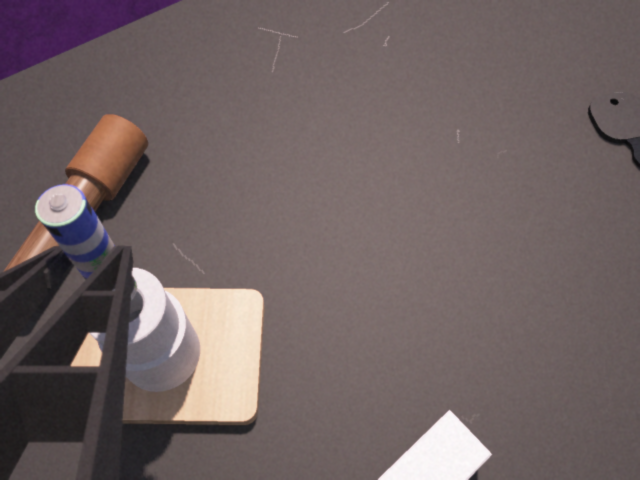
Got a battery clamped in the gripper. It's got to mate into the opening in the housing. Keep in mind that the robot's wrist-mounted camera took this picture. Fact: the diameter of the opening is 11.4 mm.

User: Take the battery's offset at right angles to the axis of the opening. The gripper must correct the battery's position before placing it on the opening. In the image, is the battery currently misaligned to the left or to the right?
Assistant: To the right

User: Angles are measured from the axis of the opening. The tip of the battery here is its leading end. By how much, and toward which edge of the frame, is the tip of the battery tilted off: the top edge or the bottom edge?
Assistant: 3° toward the bottom edge

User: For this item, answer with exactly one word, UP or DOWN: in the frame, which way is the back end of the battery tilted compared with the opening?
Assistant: UP
